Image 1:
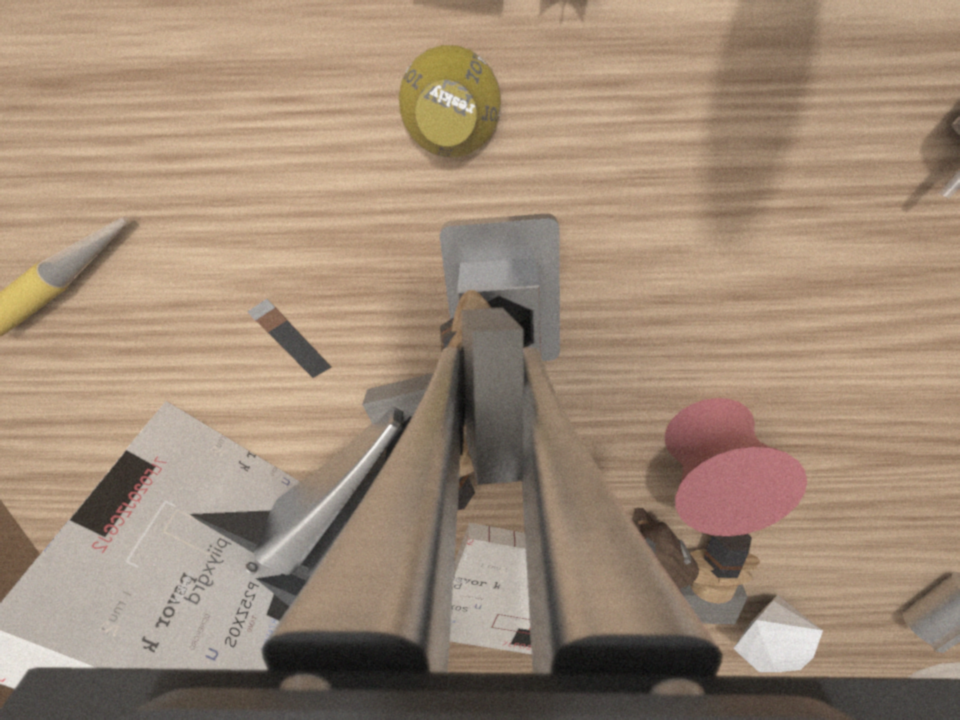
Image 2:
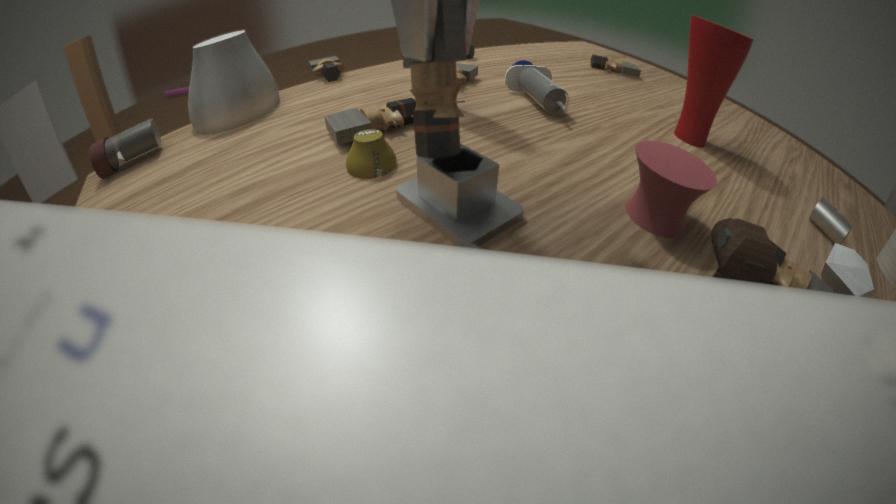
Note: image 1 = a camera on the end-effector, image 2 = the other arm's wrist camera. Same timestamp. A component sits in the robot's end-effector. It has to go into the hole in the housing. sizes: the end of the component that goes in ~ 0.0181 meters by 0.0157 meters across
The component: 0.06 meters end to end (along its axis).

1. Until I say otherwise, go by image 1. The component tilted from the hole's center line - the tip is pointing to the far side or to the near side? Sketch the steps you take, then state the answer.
Tip at (467, 338)
50 mm back along its center line: (491, 392)
If it were straight, that would be at (458, 457)
The difference has a component of 56.4 px to the near side
At about 3.61 px/mm, that's 56.4 / 3.61 = 15.6 mm
Its tail end leans asin(15.6 / 50) = 18° that way, so its tip points to the far side
Answer: far side

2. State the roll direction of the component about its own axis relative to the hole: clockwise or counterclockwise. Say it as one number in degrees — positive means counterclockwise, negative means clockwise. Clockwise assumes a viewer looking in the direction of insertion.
-4

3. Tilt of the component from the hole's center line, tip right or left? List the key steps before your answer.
Tip at (467, 338)
50 mm back along its center line: (491, 392)
If it were straight, that would be at (458, 457)
The difference has a component of 31.9 px right
At about 4.7 px/mm, that's 31.9 / 4.7 = 6.8 mm
Its tail end leans asin(6.8 / 50) = 8° that way, so its tip points left
Answer: left
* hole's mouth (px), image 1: (500, 329)
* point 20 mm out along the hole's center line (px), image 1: (502, 366)
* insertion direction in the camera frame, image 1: [0.02, -0.55, 0.83]
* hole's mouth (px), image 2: (457, 159)
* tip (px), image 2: (438, 154)
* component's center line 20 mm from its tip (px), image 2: (435, 106)
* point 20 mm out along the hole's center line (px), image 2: (458, 117)
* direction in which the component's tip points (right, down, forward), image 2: [0.06, 0.91, 0.42]
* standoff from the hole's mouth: 5.6 mm
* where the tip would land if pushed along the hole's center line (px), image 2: (438, 166)
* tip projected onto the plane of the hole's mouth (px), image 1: (467, 329)

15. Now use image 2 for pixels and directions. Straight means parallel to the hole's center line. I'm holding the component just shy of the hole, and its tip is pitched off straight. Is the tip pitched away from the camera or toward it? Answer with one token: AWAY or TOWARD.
TOWARD

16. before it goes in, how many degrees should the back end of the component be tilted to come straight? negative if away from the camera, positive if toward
+20°

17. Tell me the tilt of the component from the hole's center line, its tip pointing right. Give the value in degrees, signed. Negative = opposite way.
4

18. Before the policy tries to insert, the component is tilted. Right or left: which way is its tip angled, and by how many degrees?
Right, 4 degrees

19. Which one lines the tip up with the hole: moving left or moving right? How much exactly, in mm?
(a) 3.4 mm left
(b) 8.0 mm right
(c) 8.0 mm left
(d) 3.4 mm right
b

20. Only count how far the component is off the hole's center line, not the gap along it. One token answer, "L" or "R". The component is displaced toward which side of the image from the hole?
L
